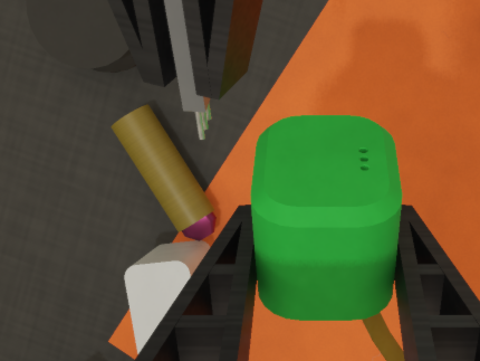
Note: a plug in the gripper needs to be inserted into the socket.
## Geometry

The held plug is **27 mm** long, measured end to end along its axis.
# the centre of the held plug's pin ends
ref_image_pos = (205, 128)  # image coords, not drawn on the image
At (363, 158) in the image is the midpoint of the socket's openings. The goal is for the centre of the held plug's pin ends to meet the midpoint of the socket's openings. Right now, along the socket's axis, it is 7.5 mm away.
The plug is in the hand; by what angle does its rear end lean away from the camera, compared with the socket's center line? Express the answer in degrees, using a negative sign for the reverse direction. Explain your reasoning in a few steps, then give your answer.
Tip at (205, 128)
10 mm back along its center line: (198, 78)
If it were straight, that would be at (198, 75)
The difference has a component of 3.2 px toward the camera
At about 3.27 px/mm, that's 3.2 / 3.27 = 1.0 mm
Its rear end leans asin(1.0 / 10) = 6° that way, so its tip points away from the camera
Final answer: -6

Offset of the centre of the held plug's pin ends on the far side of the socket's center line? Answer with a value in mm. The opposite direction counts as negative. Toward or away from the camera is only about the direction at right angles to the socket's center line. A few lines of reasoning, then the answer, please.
Tip at (205, 128), socket at (363, 158)
Gap along the axis ≈ 7.5 mm
Pushed straight in, it lands at (209, 164)
Its miss has a component of 0.4 px toward the camera
Scale that way ≈ 3.44 px/mm
Offset = 0.4 / 3.44 = 0.1 mm
Final answer: -0.1

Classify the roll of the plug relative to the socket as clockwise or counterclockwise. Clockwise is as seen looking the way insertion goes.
Clockwise

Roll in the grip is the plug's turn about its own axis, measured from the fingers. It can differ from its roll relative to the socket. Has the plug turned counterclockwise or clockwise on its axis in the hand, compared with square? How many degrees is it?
Counterclockwise, 17°
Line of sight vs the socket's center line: 53°
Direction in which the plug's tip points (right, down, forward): [0.00, 0.71, 0.71]
